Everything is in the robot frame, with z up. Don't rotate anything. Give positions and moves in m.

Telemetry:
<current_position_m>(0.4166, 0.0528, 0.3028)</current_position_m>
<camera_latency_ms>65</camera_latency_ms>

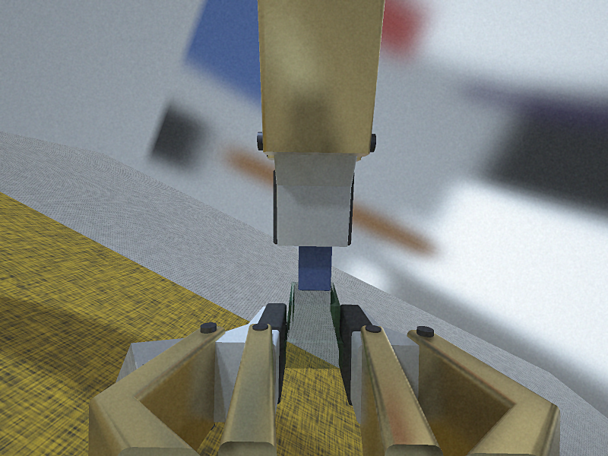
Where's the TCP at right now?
(0.4166, 0.0528, 0.3028)
